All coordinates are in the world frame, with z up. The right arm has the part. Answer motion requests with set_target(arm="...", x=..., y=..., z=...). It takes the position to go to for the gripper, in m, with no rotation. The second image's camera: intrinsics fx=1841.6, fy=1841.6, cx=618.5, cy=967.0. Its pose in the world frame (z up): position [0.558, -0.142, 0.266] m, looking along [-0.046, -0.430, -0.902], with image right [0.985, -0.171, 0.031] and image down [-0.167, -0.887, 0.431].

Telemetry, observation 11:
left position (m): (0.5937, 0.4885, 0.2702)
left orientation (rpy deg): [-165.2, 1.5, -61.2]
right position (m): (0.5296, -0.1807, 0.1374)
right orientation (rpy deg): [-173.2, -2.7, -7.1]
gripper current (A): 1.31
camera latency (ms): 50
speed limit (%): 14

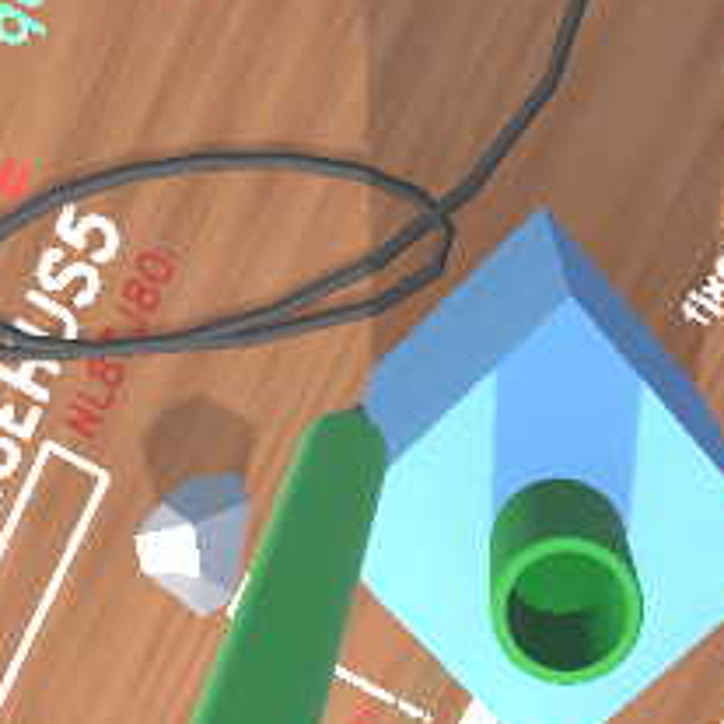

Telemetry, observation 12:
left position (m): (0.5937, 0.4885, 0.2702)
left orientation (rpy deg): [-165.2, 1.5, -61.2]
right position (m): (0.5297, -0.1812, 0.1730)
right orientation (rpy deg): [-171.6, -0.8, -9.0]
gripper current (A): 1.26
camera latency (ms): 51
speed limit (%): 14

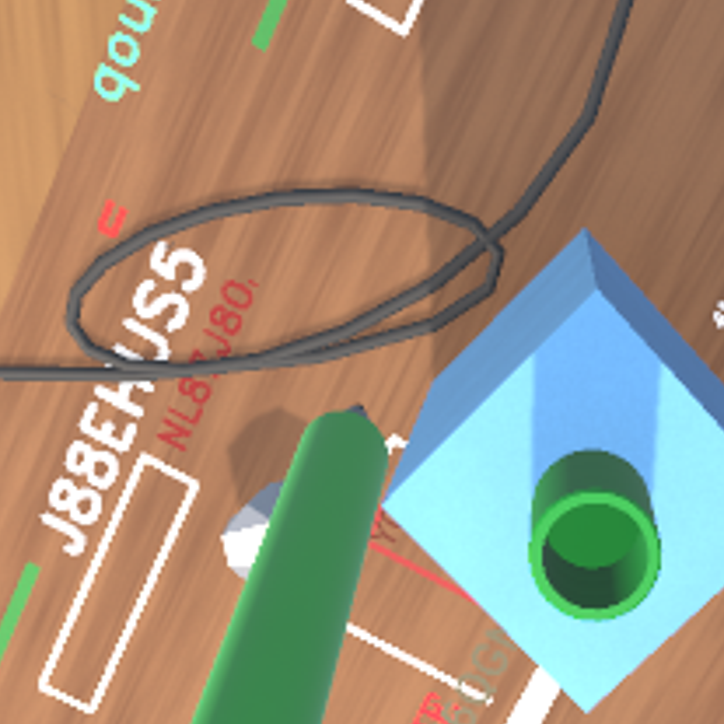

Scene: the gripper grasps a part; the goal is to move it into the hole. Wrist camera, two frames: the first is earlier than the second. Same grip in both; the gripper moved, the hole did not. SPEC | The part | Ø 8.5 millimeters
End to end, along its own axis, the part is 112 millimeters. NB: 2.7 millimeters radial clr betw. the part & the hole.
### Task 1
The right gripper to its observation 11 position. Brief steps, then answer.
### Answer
Now at (0.5297, -0.1812, 0.1730)
Move by (-0.0001, 0.0005, -0.0356)
x: 0.5297 - 0.0001 = 0.5296
y: -0.1812 + 0.0005 = -0.1807
z: 0.1730 - 0.0356 = 0.1374
Final answer: set_target(arm="right", x=0.5296, y=-0.1807, z=0.1374)
